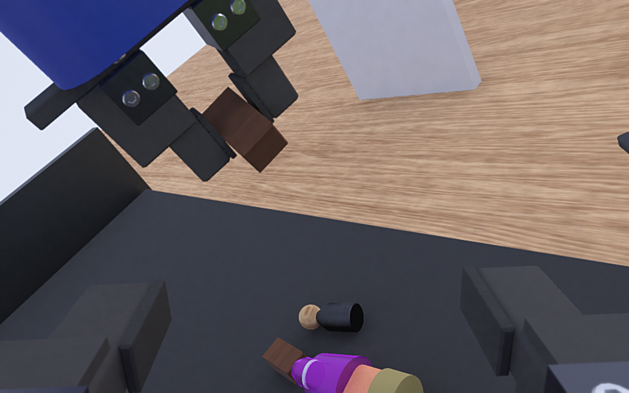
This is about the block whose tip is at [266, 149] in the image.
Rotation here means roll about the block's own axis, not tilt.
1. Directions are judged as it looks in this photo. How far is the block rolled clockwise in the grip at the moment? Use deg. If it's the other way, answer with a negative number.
-6
